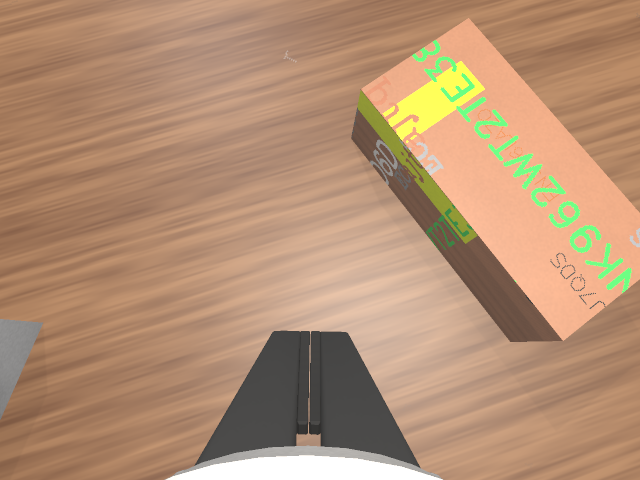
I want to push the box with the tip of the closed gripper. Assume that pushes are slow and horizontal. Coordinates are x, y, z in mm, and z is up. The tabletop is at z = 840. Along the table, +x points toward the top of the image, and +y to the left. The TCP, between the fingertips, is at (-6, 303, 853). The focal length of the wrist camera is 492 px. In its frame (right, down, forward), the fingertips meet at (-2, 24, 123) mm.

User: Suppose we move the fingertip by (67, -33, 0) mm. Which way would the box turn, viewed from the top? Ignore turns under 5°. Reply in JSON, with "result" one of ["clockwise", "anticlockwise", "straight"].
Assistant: {"result": "clockwise"}

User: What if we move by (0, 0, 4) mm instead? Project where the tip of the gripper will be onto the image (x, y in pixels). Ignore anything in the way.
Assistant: (310, 335)

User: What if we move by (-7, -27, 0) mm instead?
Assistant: (417, 366)

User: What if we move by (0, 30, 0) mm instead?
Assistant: (187, 336)
